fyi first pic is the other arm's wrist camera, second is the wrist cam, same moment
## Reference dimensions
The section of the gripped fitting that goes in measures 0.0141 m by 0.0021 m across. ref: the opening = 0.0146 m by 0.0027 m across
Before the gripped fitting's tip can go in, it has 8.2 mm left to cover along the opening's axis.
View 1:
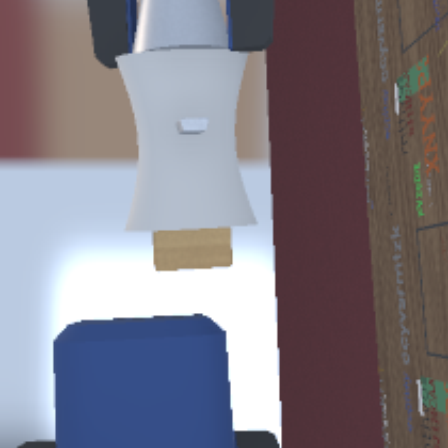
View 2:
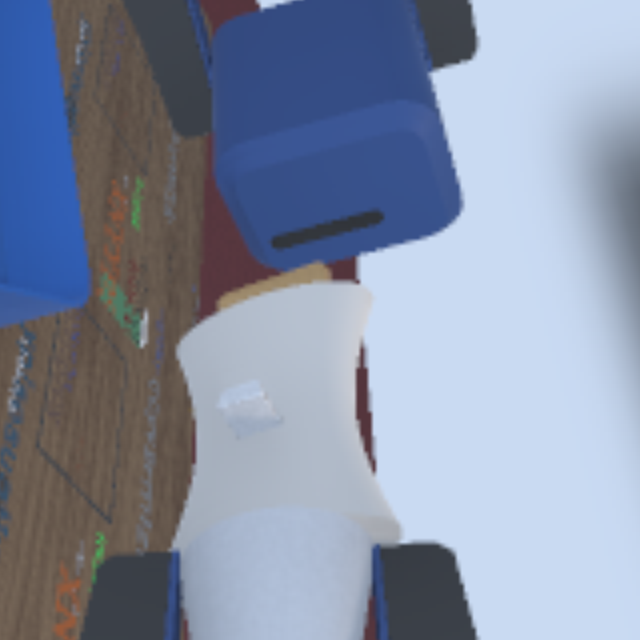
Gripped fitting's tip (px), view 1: [193, 268]
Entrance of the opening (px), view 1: [157, 317]
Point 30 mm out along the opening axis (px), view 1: [148, 154]
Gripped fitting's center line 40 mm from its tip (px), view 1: [181, 45]
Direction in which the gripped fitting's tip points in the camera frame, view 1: [0.05, 1.00, -0.01]
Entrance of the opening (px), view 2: [326, 230]
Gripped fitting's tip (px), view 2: [273, 284]
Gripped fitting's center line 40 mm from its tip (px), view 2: [276, 582]
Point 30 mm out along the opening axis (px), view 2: [354, 438]
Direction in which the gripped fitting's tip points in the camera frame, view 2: [-0.01, -0.54, 0.84]
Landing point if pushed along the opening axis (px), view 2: [269, 234]
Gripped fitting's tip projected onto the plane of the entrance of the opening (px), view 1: [197, 315]
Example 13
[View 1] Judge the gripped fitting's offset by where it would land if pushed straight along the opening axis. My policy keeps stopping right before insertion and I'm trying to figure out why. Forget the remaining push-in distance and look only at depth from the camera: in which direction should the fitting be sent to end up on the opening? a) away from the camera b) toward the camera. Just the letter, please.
a
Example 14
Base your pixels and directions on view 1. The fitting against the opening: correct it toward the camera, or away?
away
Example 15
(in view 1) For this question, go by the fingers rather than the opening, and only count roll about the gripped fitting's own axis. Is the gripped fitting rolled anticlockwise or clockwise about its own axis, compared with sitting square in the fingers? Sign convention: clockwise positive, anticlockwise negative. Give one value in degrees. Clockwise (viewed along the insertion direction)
-21.5
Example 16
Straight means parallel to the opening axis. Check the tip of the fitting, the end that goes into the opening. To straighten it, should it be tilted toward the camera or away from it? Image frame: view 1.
Toward the camera
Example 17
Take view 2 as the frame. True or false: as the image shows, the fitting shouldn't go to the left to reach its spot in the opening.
True
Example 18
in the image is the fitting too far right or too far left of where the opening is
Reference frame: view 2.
too far left
